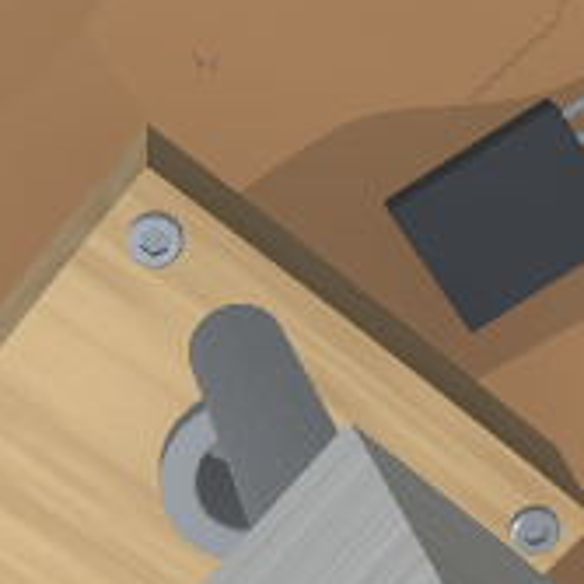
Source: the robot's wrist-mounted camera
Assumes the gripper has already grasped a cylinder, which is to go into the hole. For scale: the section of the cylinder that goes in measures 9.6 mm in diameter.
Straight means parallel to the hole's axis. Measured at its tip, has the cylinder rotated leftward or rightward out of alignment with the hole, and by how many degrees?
Leftward, 6°
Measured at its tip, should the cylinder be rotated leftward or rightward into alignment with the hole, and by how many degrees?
Rightward, 6°
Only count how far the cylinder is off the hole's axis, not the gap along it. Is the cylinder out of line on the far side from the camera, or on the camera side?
On the camera side, 20.5 mm.
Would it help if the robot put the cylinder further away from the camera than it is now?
Yes
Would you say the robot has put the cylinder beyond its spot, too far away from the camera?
No
